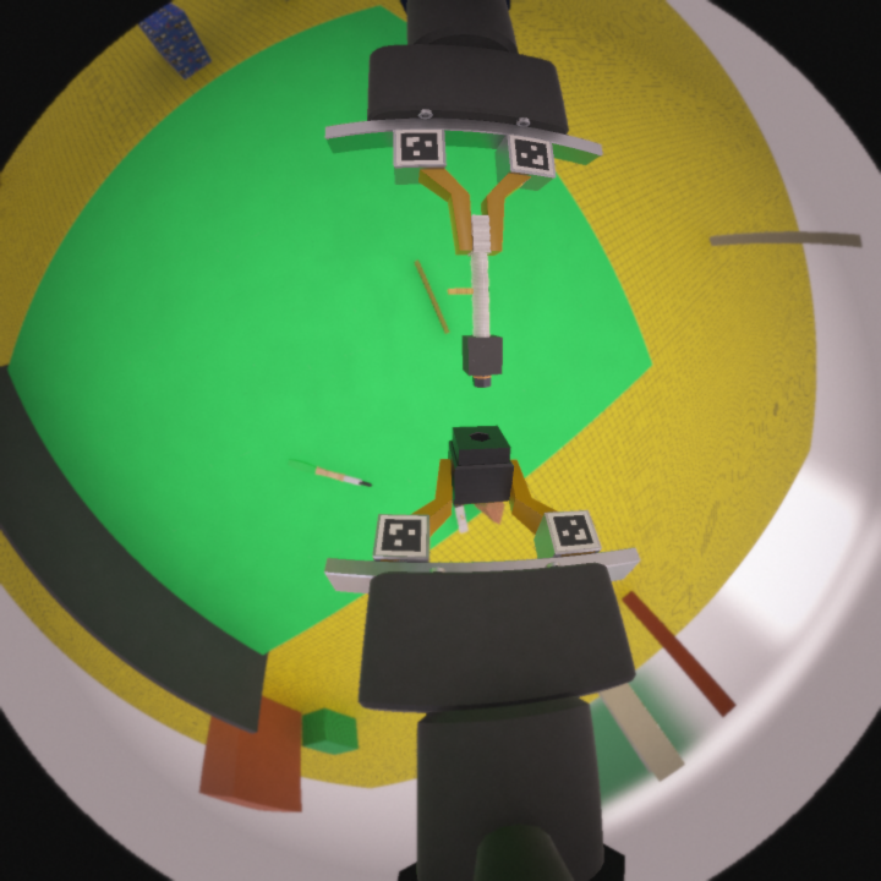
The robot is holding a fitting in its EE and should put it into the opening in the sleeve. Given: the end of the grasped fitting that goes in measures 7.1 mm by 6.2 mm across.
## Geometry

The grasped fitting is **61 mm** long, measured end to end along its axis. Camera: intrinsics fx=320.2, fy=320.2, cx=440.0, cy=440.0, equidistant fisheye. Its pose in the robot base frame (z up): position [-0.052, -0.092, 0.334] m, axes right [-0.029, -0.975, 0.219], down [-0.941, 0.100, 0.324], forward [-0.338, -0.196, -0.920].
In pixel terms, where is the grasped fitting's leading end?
[481, 385]
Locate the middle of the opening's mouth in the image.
[480, 436]
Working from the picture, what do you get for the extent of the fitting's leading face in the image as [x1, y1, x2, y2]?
[472, 383, 490, 388]
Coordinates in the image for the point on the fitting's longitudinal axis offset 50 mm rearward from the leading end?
[478, 248]
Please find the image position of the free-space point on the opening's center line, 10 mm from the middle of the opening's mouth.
[481, 412]
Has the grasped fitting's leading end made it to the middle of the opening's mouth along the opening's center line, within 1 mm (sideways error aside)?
no
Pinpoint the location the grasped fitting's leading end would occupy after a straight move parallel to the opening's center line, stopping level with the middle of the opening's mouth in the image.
[479, 435]
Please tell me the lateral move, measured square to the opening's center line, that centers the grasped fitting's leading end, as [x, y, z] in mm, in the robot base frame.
[-0.1, 0.3, 1.3]
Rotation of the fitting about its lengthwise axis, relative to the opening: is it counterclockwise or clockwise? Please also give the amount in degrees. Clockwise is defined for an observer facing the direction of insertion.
Can't tell exactly from this view: probably between 9 degrees clockwise and 21 degrees counterclockwise. A closer look or another angle would help.
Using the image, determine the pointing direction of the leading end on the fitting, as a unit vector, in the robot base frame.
[-1.00, -0.02, -0.05]
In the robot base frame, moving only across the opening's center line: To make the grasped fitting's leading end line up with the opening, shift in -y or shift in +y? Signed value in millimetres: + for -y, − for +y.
0
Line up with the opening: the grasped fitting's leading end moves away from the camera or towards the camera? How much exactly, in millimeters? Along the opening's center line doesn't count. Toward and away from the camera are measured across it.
towards, 1 mm
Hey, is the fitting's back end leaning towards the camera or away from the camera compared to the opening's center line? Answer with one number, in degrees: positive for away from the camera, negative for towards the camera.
2
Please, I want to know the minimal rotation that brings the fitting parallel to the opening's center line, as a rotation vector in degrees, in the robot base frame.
[0, -3, -1]
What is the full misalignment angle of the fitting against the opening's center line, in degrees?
3 degrees
